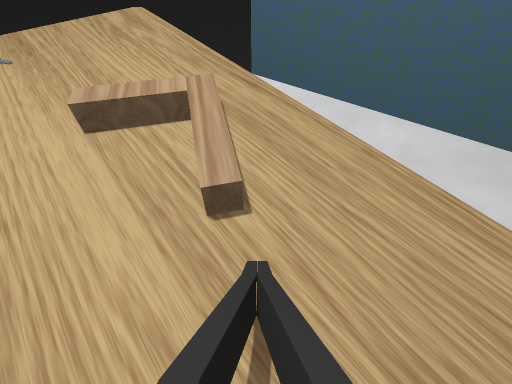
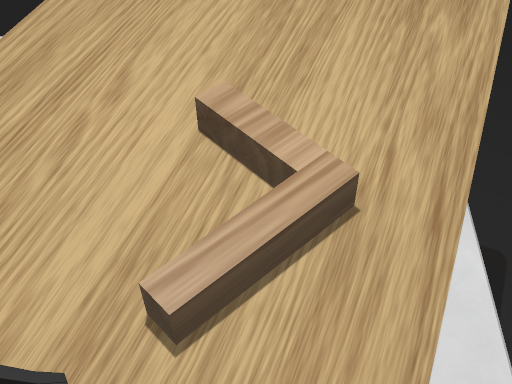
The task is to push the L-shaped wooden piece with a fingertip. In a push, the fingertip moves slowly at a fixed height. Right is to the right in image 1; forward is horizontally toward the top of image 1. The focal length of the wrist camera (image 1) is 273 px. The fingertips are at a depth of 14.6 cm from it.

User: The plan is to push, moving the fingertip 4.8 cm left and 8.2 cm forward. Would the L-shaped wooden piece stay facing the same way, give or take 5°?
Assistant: Yes

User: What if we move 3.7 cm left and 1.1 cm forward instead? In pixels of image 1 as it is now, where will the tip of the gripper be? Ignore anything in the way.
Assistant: [191, 260]

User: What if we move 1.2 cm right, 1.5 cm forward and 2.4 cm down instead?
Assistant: [275, 272]
